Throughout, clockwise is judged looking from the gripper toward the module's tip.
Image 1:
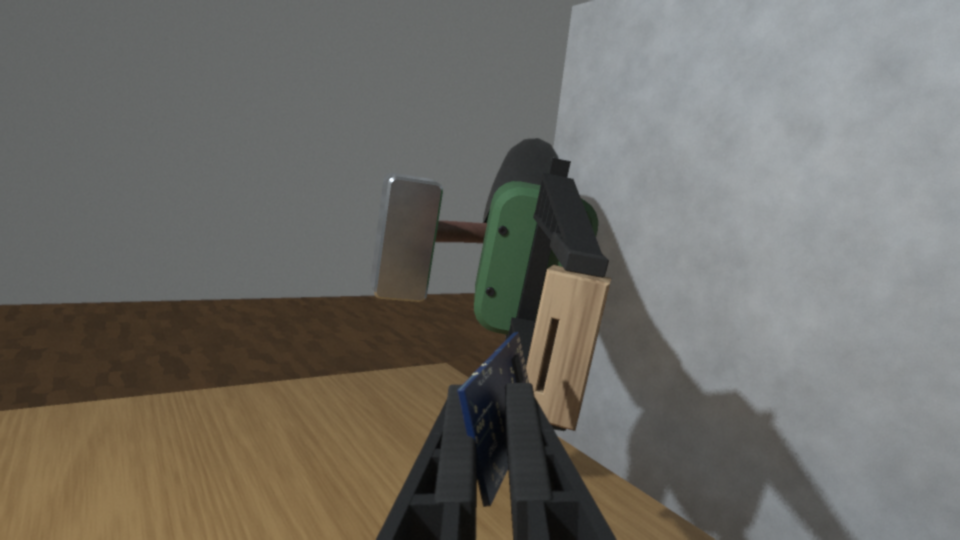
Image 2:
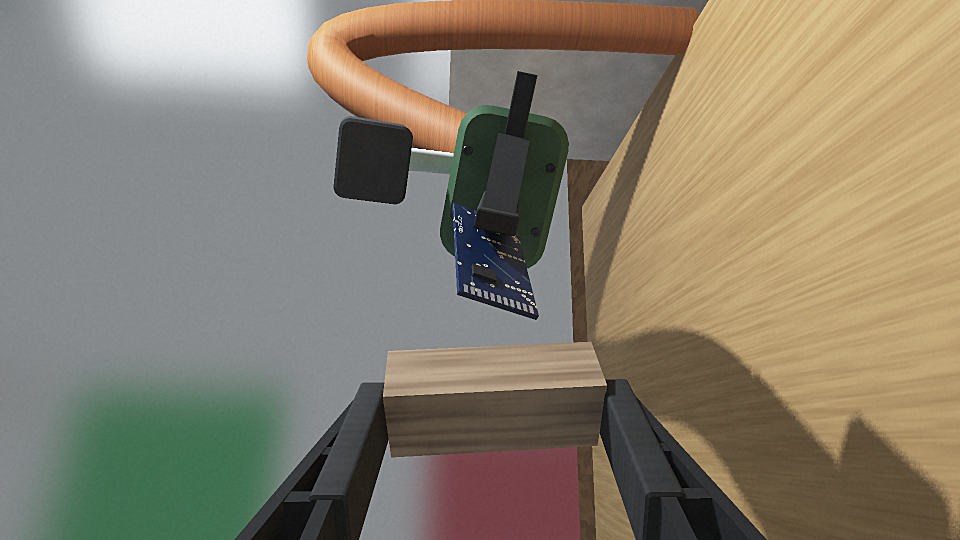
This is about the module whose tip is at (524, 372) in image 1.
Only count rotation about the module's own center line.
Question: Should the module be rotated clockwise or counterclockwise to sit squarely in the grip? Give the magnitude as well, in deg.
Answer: 11° clockwise

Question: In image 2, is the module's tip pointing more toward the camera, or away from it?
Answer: Toward

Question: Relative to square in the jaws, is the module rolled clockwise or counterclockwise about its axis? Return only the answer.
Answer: Counterclockwise
